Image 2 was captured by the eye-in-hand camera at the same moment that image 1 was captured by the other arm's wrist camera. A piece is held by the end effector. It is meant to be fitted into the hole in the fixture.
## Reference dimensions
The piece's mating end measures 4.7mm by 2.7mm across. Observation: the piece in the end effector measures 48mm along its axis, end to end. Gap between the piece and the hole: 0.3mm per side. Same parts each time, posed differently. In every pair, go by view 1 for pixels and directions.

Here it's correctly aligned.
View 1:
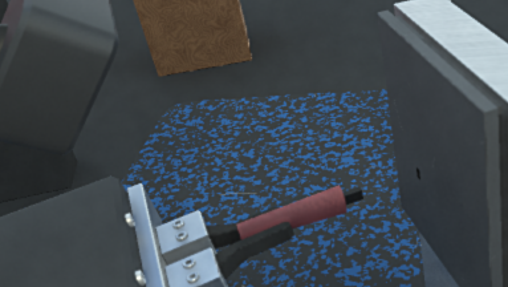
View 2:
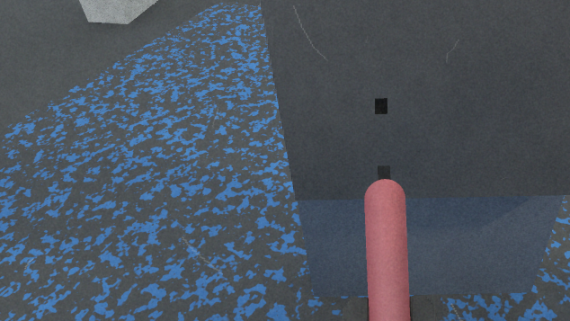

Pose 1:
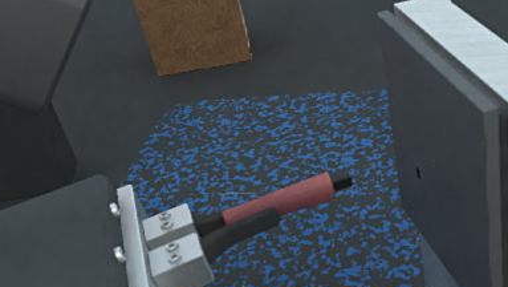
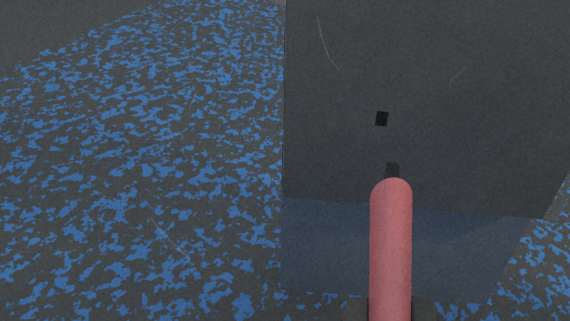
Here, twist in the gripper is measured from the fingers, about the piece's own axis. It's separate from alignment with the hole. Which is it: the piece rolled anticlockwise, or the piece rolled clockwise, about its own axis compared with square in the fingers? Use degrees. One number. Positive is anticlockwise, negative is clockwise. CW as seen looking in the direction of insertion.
-10.0
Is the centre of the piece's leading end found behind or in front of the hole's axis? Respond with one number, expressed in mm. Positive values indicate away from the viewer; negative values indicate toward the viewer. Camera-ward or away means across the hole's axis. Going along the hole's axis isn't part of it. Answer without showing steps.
-5.5
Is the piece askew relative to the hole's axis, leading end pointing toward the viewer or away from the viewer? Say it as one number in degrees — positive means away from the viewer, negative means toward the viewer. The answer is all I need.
-2.9
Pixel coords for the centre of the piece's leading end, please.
x=350, y=179
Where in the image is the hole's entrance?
x=418, y=173
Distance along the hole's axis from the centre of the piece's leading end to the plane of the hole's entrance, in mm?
28.3 mm

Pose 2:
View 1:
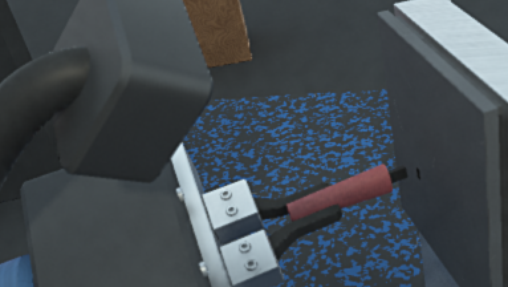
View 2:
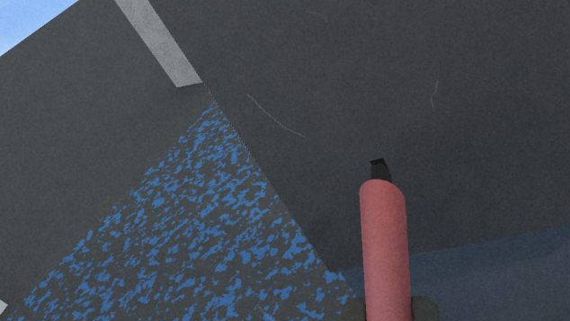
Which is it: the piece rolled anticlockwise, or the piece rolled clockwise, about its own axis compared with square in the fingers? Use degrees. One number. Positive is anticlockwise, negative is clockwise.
27.4
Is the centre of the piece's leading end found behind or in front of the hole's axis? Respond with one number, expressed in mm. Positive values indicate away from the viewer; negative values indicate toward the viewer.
-4.0
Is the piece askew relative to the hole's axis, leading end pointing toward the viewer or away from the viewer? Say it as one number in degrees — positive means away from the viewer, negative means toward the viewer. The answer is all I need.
-0.9
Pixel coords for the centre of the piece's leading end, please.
x=405, y=171
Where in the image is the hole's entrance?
x=418, y=173
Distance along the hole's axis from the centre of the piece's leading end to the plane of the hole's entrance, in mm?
5.9 mm

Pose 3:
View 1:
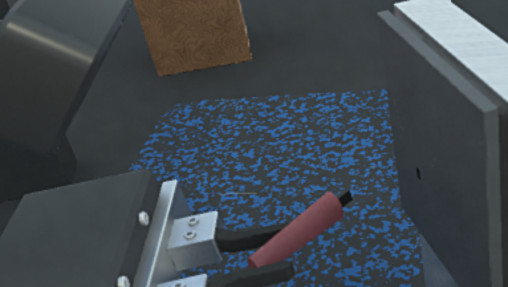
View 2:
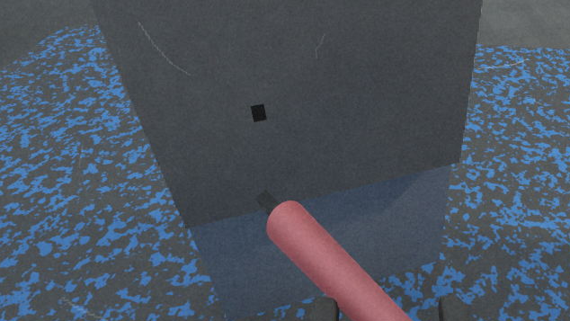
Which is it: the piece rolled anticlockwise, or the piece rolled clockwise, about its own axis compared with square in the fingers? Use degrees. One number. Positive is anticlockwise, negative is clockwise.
11.1
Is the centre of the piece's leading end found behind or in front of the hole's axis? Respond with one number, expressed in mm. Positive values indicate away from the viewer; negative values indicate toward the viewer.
1.8
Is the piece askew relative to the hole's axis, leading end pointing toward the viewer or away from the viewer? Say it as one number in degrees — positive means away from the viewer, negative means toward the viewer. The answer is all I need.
20.7
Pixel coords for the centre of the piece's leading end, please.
x=349, y=194
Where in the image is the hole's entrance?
x=418, y=173
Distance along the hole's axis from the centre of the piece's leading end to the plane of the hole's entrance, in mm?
29.5 mm

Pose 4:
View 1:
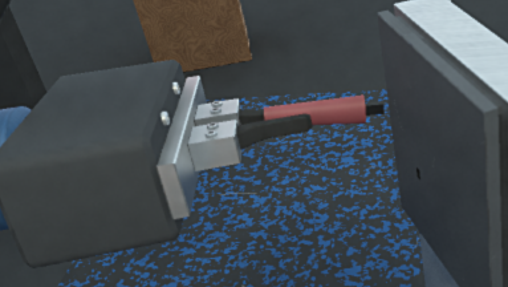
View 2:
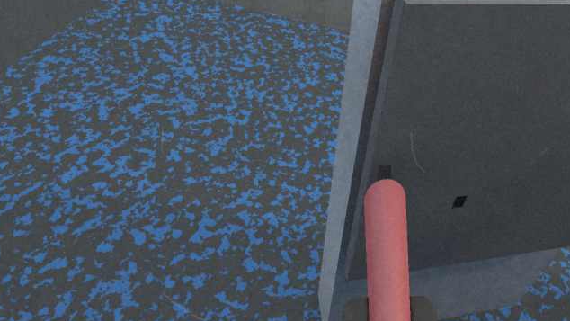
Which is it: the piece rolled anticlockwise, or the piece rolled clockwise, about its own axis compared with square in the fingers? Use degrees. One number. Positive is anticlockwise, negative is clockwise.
-5.9
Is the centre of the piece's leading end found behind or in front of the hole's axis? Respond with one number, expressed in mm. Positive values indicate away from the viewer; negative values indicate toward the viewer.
9.6
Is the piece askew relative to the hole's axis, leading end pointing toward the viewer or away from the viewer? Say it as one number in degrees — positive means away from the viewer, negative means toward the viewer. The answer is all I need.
-7.8
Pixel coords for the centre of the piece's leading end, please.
x=383, y=107
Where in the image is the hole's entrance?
x=418, y=173
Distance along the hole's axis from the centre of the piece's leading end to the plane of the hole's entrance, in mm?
3.0 mm

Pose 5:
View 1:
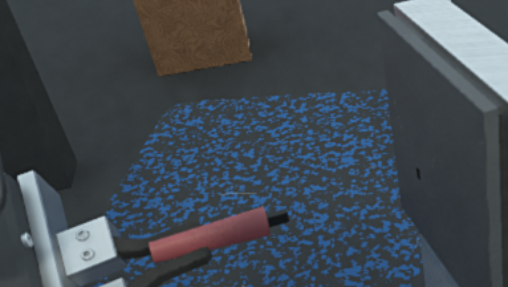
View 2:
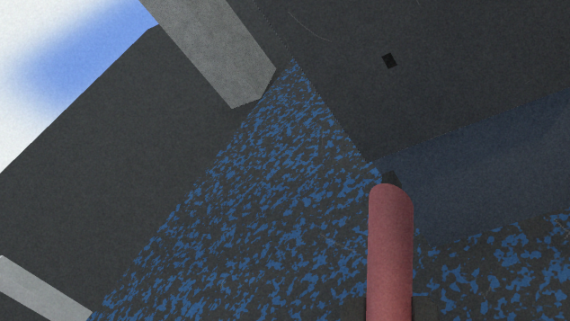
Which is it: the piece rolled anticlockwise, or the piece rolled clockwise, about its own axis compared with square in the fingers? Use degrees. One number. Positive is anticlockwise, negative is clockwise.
25.7
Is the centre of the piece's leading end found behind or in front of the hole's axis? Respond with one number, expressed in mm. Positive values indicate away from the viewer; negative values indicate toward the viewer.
-0.7
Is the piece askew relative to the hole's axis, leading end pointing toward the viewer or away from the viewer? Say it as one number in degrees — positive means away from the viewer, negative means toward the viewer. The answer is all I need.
1.2
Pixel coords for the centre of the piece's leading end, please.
x=287, y=215
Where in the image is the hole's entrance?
x=418, y=173
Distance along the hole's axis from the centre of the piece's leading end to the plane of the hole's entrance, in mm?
54.7 mm
